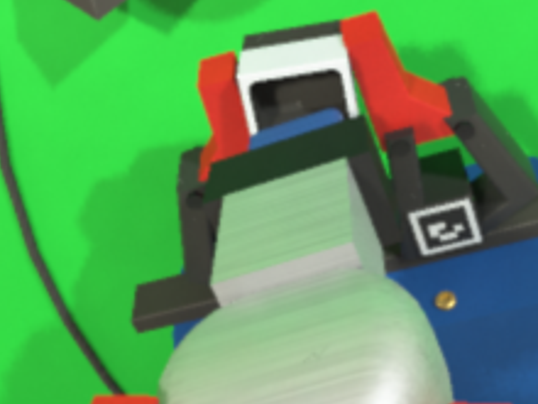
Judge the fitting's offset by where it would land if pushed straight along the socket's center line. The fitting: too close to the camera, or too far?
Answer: Too far

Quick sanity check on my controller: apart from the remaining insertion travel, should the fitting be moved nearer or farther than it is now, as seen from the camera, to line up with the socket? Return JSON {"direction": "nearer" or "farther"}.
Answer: {"direction": "nearer"}

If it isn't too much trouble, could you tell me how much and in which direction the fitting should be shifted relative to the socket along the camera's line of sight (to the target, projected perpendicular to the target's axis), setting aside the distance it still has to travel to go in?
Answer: 4.5 mm toward the camera

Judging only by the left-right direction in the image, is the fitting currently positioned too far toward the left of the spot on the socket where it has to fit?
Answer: No

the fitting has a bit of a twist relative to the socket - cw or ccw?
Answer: ccw
